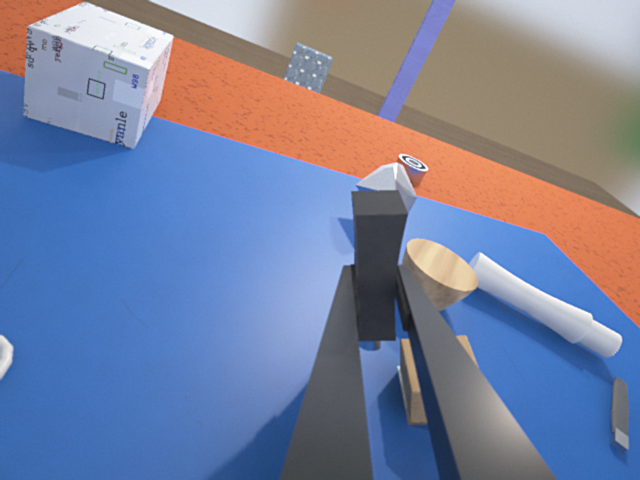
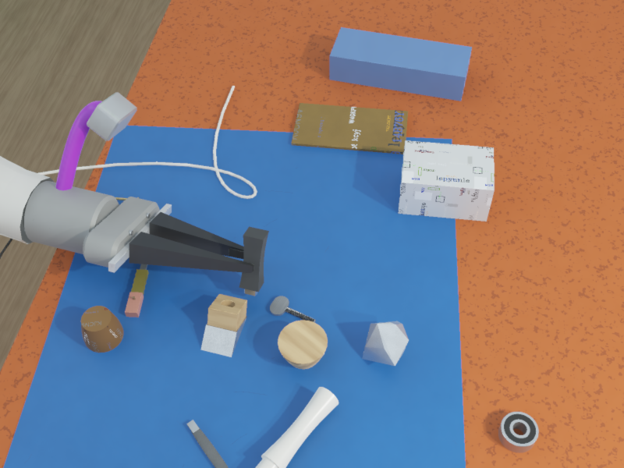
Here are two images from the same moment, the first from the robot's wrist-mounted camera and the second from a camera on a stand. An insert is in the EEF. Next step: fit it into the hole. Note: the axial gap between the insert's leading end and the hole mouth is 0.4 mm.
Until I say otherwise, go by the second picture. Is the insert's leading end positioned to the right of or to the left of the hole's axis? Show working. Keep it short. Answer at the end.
Leading end at [250, 292], hole at [228, 303]
Gap along the axis ≈ 0.4 mm
Pushed straight in, it lands at [250, 293]
Its miss has a component of 22.0 px to the right
Scale that way ≈ 1.14 px/mm
Offset = 22.0 / 1.14 = 19.3 mm
Final answer: right

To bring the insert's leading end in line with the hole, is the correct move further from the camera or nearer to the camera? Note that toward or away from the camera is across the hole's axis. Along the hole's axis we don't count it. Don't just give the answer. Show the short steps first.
The second picture: leading end at [250, 292], hole at [228, 303]
The first picture: leading end at [370, 341], hole at [440, 361]
Let g be the gap along the axis, d the offset away from the second picture's camera, and s the offset to the right in the second picture
s ≈ 19.3 mm
In the second picture it looks 10.8 mm out along the axis: 0.86 g + 0.52 d - 0.01 s = 10.8
In the first picture it looks -27.6 mm across the axis (right is positive): -0.83 d - 0.55 s = -27.6
Solving: g = 0.4 mm, d = 20.5 mm
Final answer: nearer
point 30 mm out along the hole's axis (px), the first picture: [445, 300]
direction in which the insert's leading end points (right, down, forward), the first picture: [0.02, 0.86, 0.51]
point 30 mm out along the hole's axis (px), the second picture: [230, 273]
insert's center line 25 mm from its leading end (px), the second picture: [253, 269]
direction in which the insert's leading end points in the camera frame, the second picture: [-0.11, 0.86, 0.50]
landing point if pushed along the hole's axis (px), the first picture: [370, 341]

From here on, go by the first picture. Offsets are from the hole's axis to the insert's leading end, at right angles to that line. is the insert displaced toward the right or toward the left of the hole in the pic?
toward the left

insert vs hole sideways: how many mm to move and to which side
26.9 mm, right

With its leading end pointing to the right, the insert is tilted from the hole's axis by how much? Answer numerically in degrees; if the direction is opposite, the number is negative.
-4

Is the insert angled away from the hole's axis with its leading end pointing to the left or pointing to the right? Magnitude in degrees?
4° left
